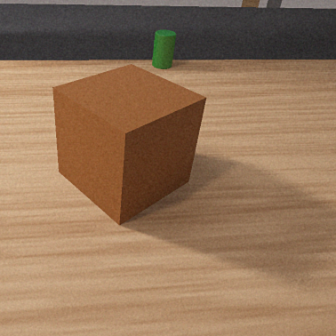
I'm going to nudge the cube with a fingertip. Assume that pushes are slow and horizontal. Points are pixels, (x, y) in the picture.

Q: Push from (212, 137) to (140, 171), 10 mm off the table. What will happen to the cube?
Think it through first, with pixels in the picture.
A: In the picture, it goes mostly left.
The center of mass is at (125, 138). Projected to the push's height, it's at (124, 164).
The push's line passes below the center of mass.
Pushing left, below the center of mass, turns it clockwise.
Answer: It slides, and turns clockwise by about 15° (seen from above).
